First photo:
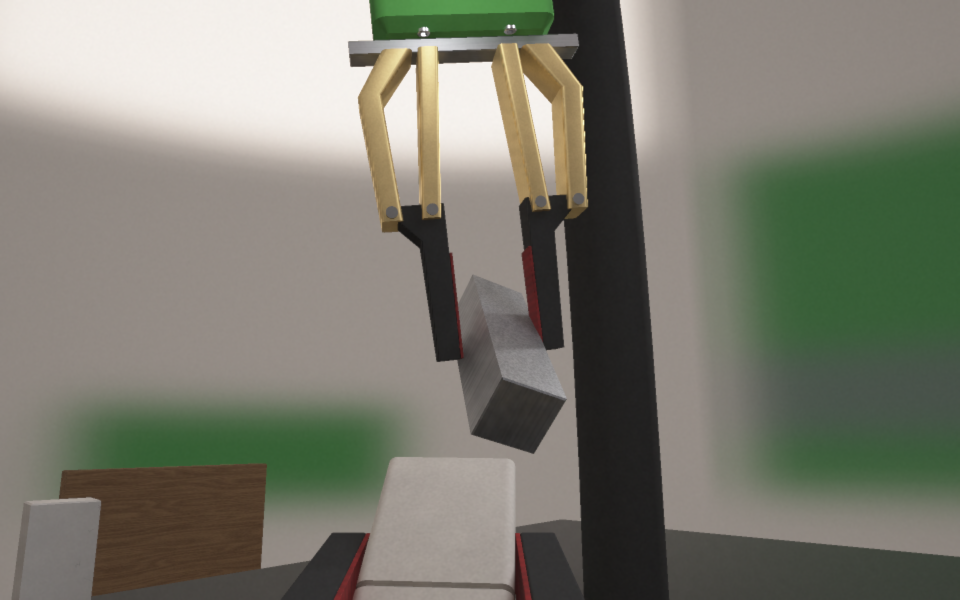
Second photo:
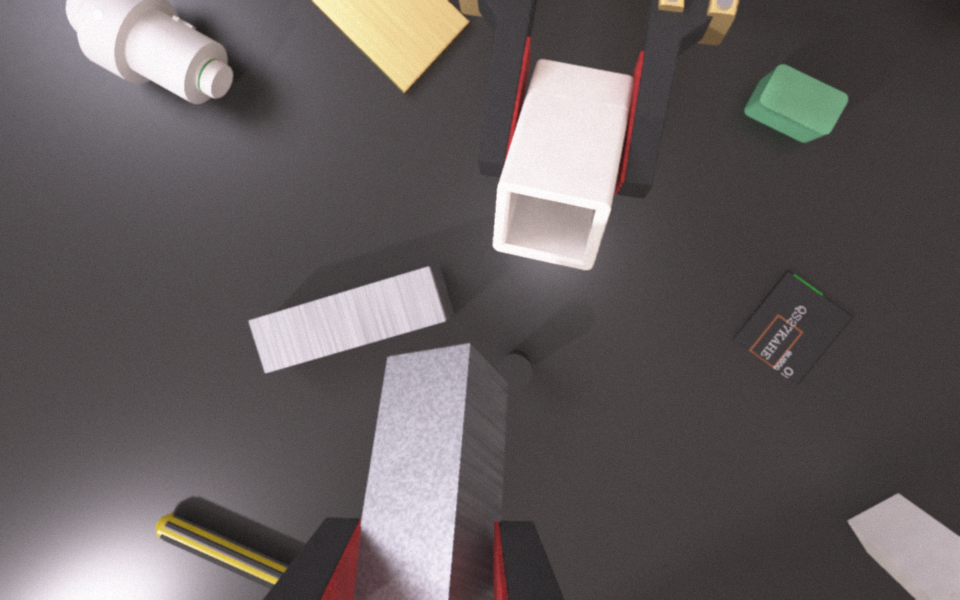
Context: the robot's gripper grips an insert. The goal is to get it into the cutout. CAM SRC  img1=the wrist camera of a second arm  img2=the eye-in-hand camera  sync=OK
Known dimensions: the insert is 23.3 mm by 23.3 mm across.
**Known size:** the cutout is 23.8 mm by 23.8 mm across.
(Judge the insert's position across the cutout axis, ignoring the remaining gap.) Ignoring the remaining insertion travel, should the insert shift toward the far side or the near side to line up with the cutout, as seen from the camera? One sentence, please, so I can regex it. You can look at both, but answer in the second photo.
It should shift toward the near side.
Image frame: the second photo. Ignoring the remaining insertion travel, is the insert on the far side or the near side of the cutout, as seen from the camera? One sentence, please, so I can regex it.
It is on the far side.
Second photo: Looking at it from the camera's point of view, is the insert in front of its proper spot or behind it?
behind
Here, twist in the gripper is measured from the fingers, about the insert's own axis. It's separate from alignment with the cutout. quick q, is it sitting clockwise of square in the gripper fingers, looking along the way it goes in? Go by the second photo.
no
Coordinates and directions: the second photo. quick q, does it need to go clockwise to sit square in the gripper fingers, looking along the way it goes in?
yes
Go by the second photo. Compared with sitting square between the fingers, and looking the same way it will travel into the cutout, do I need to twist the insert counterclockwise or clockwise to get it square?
clockwise
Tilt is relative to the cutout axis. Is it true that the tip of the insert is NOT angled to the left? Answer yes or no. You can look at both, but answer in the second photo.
no
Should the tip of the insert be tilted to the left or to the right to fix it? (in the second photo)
The tip should be tilted to the right.
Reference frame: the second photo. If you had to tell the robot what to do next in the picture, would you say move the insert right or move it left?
I'd say move it right.
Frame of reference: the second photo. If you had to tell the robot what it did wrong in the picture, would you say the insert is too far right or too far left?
I'd say it's too far left.
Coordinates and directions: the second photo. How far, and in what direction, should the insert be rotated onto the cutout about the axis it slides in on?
27 degrees clockwise
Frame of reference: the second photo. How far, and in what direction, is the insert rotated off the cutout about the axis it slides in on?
27 degrees counterclockwise
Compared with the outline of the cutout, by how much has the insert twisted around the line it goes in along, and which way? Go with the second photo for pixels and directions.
Anticlockwise, 27°.
